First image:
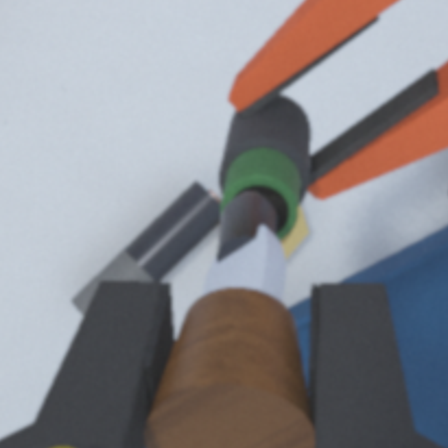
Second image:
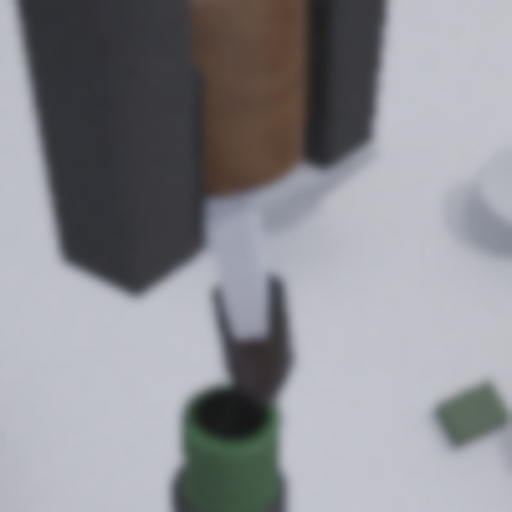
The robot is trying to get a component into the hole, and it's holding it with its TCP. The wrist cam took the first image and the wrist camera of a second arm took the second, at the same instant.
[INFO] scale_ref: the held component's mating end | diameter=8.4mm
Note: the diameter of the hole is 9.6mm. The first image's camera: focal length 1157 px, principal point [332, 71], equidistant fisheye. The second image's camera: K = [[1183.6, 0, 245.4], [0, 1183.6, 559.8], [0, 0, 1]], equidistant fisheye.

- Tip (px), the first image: [250, 201]
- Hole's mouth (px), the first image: [259, 212]
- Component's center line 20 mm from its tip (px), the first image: [243, 285]
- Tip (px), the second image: [264, 394]
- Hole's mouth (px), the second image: [231, 414]
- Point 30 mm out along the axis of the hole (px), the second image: [236, 204]
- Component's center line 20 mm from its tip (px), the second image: [240, 243]
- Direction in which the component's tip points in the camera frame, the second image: [0.14, 0.71, 0.69]
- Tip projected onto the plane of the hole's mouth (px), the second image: [263, 425]
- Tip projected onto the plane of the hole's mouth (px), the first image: [252, 188]
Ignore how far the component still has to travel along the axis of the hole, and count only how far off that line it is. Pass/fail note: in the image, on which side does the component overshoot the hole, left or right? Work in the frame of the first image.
Left
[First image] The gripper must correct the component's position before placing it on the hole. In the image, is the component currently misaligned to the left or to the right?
To the left
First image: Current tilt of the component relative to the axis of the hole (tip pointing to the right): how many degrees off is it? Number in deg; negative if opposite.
-2
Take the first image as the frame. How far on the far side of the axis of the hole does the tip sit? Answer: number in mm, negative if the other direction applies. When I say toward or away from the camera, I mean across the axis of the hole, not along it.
-3.9
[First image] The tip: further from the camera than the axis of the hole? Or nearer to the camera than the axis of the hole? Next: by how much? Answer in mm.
3.9 mm nearer
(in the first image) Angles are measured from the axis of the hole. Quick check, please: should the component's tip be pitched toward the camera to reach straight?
No
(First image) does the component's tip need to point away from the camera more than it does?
yes
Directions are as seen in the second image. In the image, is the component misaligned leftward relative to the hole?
No
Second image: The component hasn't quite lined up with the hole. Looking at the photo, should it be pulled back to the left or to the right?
It should be pulled back to the left.
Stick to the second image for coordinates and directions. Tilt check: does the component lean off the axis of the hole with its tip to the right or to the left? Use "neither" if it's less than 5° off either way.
Right
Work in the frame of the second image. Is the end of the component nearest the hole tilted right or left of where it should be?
right
